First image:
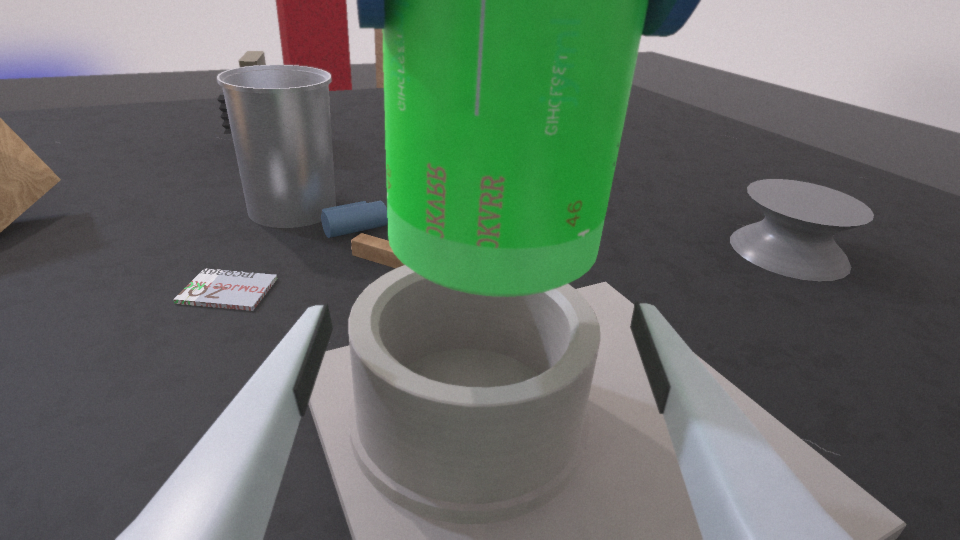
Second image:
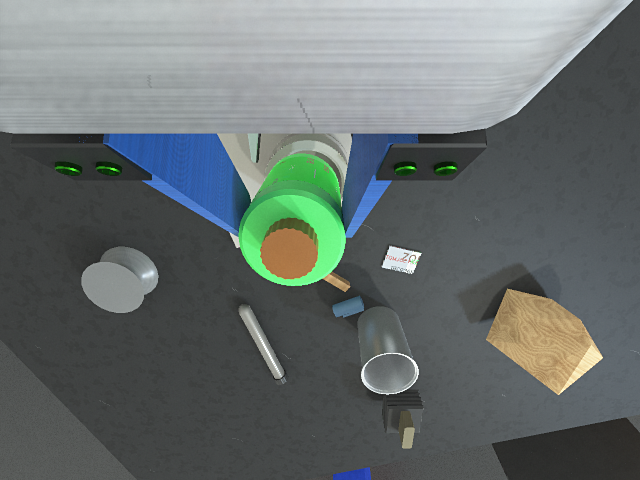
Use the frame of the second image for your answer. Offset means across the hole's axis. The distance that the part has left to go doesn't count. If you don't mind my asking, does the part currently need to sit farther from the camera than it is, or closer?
farther

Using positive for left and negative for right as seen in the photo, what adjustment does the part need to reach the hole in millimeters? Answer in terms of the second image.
-3.0 mm
